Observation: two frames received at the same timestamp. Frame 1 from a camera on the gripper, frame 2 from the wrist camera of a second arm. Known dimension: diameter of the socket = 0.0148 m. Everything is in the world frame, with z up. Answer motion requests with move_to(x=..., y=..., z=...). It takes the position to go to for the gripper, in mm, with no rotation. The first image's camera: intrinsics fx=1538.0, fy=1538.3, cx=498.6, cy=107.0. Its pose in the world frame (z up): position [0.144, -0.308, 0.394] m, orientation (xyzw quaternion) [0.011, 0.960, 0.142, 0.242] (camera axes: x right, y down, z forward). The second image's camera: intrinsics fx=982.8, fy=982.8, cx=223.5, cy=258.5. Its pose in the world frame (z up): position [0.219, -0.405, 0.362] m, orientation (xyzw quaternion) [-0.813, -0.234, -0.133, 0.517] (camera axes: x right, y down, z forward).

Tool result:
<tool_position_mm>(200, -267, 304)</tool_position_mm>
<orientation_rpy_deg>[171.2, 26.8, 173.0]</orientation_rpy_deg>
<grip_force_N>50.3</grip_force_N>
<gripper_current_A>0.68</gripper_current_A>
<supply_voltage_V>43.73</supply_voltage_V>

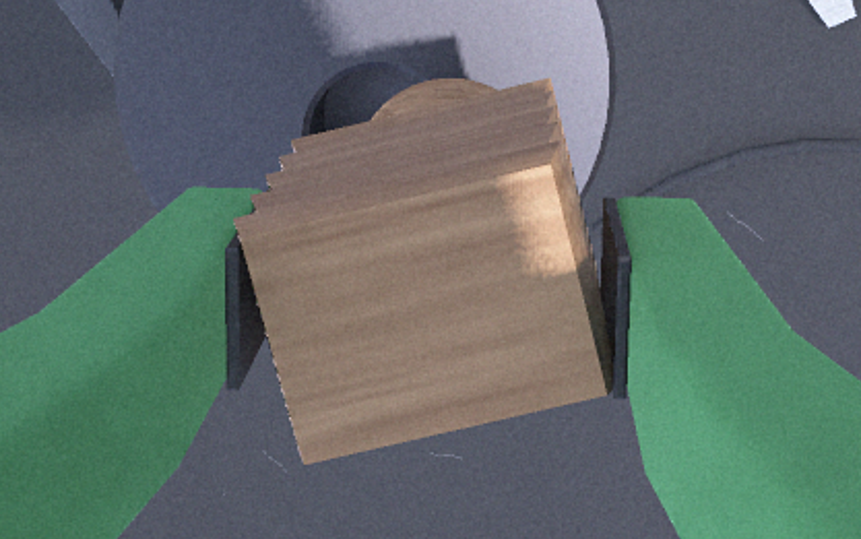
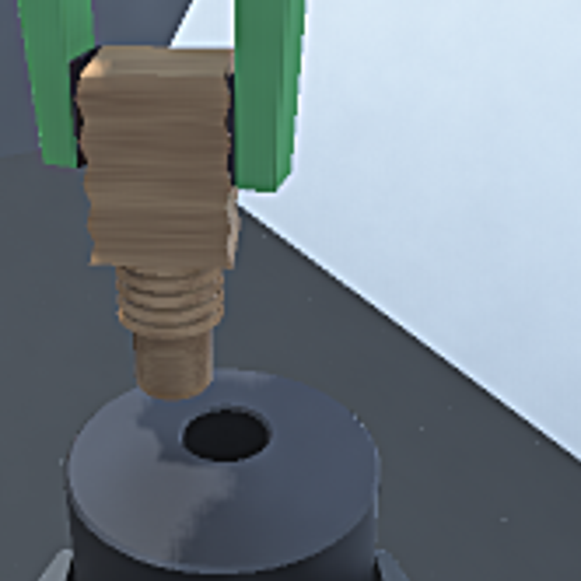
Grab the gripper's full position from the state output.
(200, -267, 304)
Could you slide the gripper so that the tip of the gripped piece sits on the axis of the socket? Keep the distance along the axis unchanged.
move_to(x=208, y=-266, z=308)
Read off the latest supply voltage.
43.73 V
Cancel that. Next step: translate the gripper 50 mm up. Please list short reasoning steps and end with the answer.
Now at (200, -267, 304)
Move by (0, 0, 50)
x: 200 + 0 = 200
y: -267 + 0 = -267
z: 304 + 50 = 354
Final answer: move_to(x=200, y=-267, z=354)
